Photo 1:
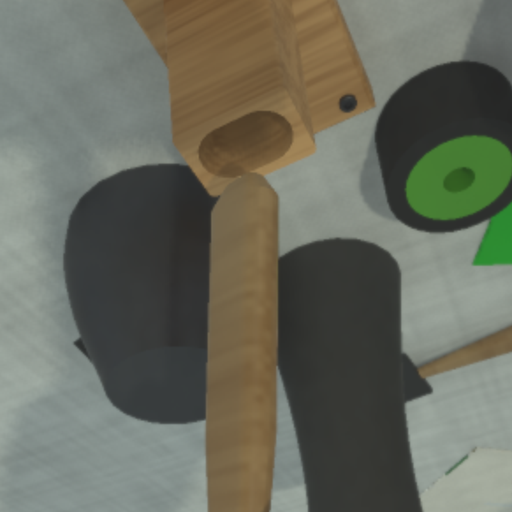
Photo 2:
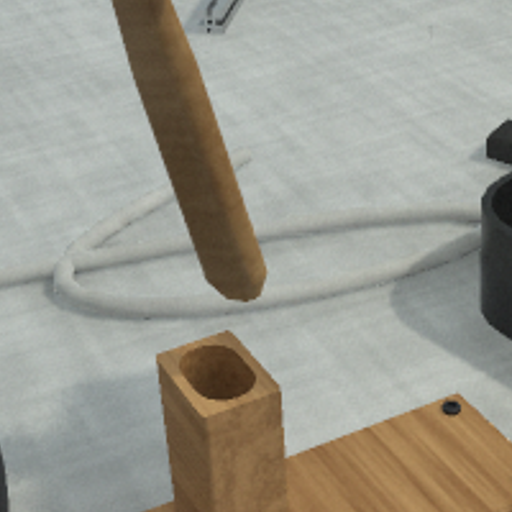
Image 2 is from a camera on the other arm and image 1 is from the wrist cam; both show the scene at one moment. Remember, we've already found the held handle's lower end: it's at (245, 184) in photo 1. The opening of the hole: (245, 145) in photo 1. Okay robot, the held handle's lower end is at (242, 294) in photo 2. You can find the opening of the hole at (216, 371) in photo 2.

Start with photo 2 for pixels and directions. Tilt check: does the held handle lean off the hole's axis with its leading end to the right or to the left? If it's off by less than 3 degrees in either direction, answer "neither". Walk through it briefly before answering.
Leading end at (242, 294)
50 mm back along its center line: (153, 37)
If it were straight, that would be at (220, 36)
The difference has a component of 67.3 px to the left
At about 6.11 px/mm, that's 67.3 / 6.11 = 11.0 mm
Its back end leans asin(11.0 / 50) = 13° that way, so its leading end points to the right
Answer: Right
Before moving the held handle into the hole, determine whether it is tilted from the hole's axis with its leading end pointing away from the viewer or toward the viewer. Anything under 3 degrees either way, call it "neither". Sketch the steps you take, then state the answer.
If it were straight, the held handle would be seen about 57° from end-on
It's seen about 64° from end-on
Its back end leans 64 - 57 = 7° away from the viewer, so its leading end points toward the viewer
Answer: Toward
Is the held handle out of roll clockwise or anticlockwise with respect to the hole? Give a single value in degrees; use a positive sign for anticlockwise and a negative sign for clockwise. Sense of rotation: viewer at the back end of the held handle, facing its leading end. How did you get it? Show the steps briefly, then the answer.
Across its leading end, its midline runs from (235, 300) to (250, 288)
Matched to the hole, that would run from (232, 299) to (252, 289)
So it's rolled about 23° anticlockwise
Answer: +23
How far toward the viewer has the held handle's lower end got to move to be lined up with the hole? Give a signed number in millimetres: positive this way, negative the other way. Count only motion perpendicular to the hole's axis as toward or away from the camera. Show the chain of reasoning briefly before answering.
Photo 2: leading end at (242, 294), hole at (216, 371)
Photo 1: leading end at (245, 184), hole at (245, 145)
Let g be the gap along the axis, d the offset away from photo 2's camera, and s the offset to the right in photo 2
s ≈ 6.0 mm
In photo 2 it looks 13.3 mm out along the axis: 0.81 g + 0.59 d - 0.01 s = 13.3
In photo 1 it looks -0.8 mm across the axis (right is positive): -1.0 d + 0.03 s = -0.8
Solving: g = 15.8 mm, d = 1.0 mm
Answer: +1.0
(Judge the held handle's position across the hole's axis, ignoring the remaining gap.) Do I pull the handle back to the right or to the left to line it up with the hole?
left
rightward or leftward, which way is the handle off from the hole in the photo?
rightward
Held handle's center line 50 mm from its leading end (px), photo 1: (239, 475)
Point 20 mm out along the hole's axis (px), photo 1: (255, 229)
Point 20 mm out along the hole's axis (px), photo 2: (207, 281)
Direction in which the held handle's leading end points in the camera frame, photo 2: [0.30, 0.87, 0.39]
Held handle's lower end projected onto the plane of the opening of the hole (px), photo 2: (248, 365)
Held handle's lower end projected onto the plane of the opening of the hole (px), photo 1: (237, 118)
